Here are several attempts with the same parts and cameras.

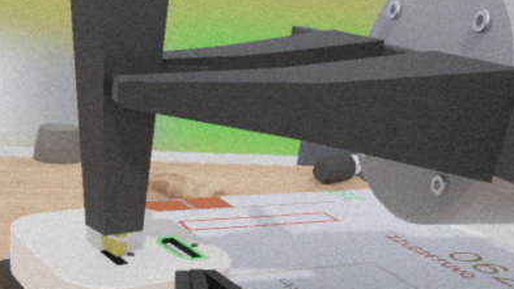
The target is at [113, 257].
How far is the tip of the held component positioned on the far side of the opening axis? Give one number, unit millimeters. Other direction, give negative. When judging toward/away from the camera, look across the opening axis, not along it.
3
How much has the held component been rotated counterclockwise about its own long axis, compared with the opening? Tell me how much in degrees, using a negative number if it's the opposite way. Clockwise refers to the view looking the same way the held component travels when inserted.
1
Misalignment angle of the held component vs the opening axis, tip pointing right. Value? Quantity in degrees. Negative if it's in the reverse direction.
1
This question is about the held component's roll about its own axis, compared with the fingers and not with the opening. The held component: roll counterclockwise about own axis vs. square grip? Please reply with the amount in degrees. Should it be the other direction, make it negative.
17

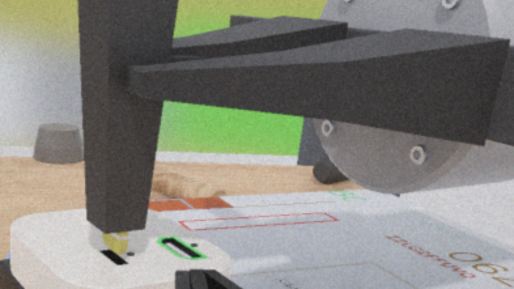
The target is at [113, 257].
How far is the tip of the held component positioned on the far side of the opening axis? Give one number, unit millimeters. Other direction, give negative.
0
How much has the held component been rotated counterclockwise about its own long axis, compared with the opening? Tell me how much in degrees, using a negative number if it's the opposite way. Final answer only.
0
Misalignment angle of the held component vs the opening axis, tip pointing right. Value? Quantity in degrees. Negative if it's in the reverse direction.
0
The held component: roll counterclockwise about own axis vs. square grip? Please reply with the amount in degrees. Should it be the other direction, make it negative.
2

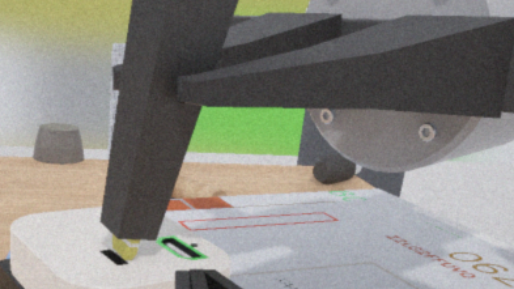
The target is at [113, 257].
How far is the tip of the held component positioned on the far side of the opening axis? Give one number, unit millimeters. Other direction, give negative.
1
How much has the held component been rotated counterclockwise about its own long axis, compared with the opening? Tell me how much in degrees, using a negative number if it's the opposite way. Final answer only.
-1
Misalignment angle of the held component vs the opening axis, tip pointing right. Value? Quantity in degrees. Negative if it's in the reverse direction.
-10
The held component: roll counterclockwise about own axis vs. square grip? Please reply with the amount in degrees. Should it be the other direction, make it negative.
-7

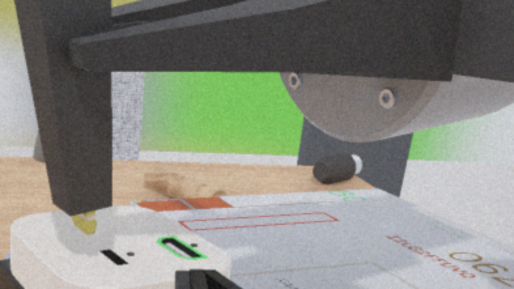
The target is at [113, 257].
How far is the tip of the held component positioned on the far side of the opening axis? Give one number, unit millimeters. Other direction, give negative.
-3
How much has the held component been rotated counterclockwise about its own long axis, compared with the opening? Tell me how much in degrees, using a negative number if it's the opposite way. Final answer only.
0
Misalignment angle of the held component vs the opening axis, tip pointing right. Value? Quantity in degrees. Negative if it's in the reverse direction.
7
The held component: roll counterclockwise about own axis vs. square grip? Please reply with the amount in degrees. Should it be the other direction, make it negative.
0

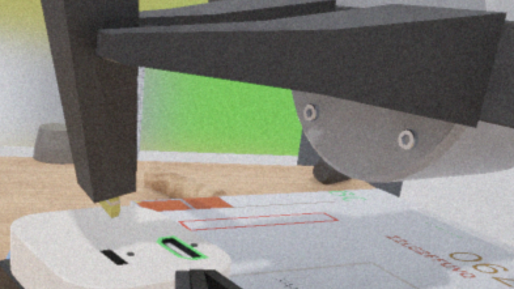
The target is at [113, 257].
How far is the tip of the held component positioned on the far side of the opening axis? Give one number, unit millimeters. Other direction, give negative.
0
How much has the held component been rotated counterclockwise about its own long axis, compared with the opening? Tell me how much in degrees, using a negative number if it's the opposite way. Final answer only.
-3
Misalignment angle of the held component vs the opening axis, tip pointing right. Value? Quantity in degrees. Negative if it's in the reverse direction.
7
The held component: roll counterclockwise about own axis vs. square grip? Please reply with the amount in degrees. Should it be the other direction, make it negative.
-4

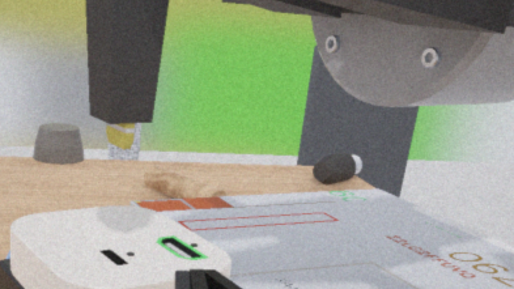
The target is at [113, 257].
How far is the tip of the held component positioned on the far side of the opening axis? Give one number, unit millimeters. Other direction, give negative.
0
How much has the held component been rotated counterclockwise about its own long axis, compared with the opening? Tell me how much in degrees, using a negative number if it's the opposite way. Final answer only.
0
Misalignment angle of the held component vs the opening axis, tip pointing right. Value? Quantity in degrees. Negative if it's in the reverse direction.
0

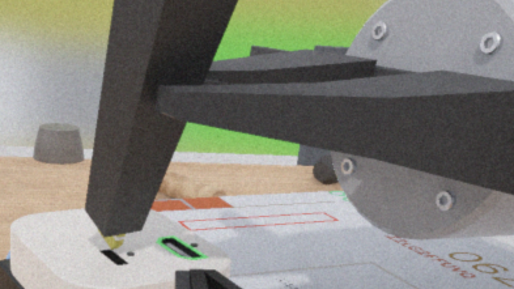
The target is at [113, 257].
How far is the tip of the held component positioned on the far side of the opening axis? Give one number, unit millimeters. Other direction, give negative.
4
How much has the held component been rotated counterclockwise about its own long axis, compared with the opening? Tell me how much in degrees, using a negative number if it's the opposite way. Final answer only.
5
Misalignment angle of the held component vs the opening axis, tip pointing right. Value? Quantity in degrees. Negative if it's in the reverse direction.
-10
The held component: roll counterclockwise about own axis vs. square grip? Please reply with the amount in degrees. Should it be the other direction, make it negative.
7

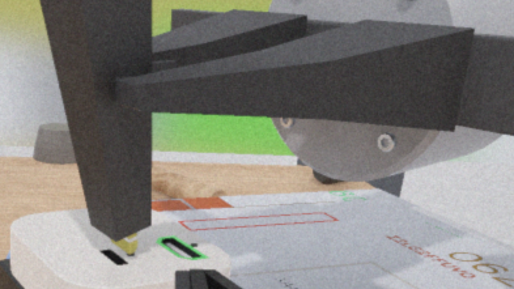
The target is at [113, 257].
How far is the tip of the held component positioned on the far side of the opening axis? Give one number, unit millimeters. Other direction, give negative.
1
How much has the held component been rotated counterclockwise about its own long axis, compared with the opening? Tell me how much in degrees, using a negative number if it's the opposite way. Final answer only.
8
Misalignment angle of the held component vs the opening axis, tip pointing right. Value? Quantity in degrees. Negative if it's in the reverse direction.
8
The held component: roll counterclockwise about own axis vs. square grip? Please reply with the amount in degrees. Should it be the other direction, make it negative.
0
